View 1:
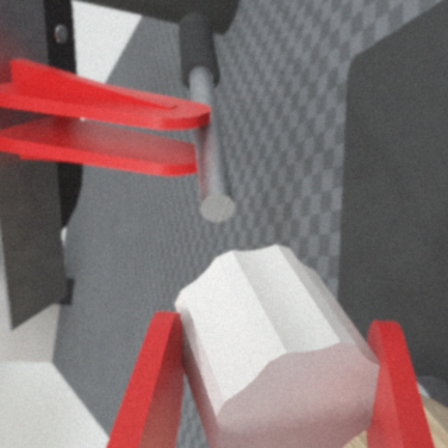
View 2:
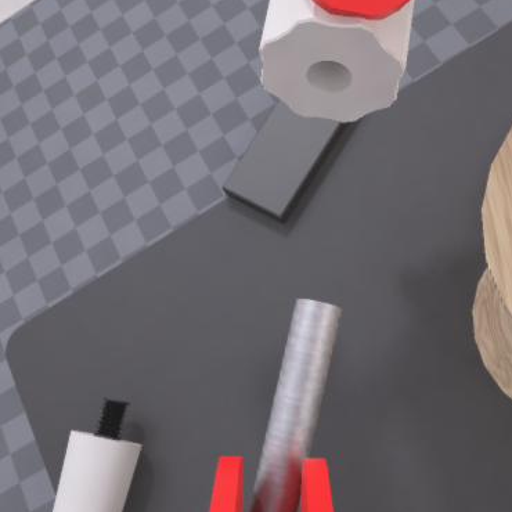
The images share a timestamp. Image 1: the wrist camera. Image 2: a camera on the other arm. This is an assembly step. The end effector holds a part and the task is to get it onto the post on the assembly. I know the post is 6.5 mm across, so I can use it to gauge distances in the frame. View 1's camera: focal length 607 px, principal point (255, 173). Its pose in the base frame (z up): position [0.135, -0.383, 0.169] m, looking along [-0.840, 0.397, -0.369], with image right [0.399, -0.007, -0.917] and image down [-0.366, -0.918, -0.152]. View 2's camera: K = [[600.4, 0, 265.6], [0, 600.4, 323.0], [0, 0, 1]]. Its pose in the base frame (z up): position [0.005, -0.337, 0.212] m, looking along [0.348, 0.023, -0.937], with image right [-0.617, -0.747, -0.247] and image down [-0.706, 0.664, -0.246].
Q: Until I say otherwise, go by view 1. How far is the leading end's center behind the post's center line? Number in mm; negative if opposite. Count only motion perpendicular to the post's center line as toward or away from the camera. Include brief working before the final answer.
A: View 1: leading end at (246, 308), post at (217, 208)
View 2: leading end at (329, 77), post at (318, 304)
Let g be the gap along the axis, d the offset away from view 1's camera, and s the offset to the right in view 1
s ≈ 2.4 mm
In view 1 it looks 14.4 mm out along the axis: 0.57 g + 0.82 d - 0.02 s = 14.4
In view 2 it looks 32.8 mm out along the axis: 0.99 g - 0.02 d - 0.11 s = 32.8
Solving: g = 33.3 mm, d = -5.5 mm
So: -5.5
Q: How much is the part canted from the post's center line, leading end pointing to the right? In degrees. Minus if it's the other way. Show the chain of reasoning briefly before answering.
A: Leading end at (246, 308)
10 mm back along its center line: (272, 358)
If it were straight, that would be at (255, 363)
The difference has a component of 17.5 px to the right
At about 7.9 px/mm, that's 17.5 / 7.9 = 2.2 mm
Its tail end leans asin(2.2 / 10) = 13° that way, so its leading end points to the left
So: -13
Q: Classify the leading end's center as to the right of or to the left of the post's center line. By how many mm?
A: 2.4 mm right
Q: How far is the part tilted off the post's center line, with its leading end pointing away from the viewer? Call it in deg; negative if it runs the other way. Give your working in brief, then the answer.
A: Leading end at (246, 308)
10 mm back along its center line: (272, 358)
If it were straight, that would be at (255, 363)
The difference has a component of 0.9 px toward the viewer
At about 5.42 px/mm, that's 0.9 / 5.42 = 0.2 mm
Its tail end leans asin(0.2 / 10) = 1° that way, so its leading end points away from the viewer
So: 1
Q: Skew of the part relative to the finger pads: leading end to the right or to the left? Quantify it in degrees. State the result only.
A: 23° left
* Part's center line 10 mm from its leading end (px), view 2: (338, 22)
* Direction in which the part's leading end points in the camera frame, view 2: [-0.17, 0.94, -0.28]
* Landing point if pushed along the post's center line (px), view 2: (279, 296)
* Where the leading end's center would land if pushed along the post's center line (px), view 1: (227, 182)
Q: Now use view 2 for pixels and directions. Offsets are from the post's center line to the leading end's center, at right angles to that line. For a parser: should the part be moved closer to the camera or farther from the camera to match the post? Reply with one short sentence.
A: It should be moved closer to the camera.
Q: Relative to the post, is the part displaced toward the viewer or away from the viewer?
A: Away from the viewer
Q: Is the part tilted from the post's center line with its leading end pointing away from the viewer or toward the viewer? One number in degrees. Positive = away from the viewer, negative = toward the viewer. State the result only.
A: -13
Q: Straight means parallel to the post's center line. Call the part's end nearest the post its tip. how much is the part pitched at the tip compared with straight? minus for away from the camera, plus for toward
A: +13°
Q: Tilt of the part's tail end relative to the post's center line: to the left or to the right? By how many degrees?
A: 3° left
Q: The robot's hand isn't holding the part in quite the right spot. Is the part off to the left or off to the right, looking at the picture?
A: It's off to the left.
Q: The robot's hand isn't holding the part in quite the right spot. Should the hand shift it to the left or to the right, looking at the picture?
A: It should shift it to the right.
